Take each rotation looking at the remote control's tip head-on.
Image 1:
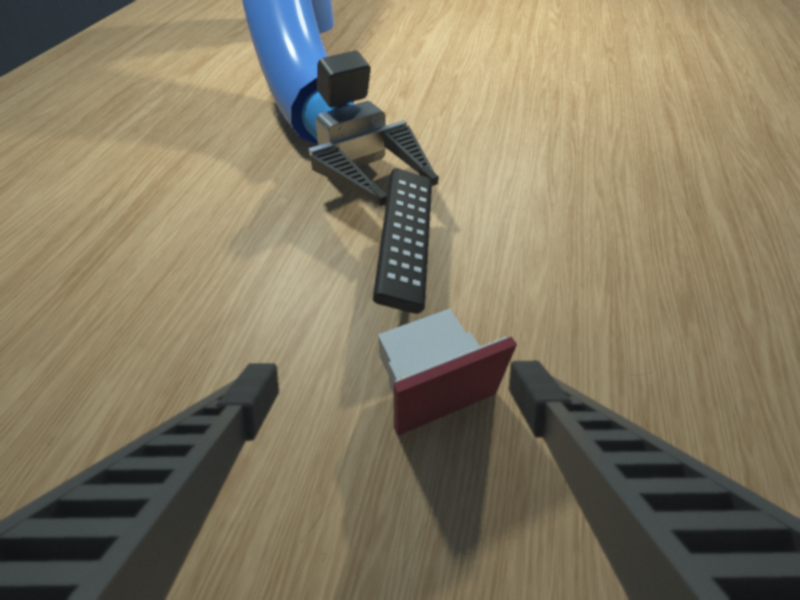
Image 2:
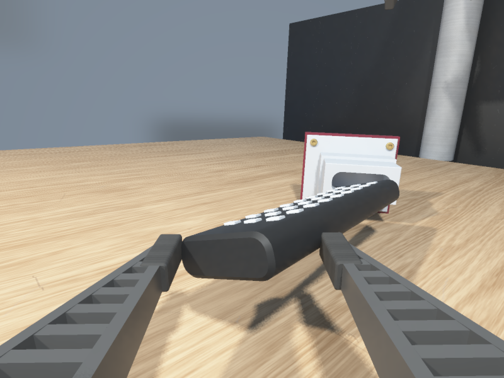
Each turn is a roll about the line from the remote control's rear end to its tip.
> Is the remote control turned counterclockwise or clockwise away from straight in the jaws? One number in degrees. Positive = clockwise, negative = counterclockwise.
13
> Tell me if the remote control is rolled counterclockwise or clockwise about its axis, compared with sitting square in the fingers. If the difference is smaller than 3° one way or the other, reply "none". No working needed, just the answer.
clockwise
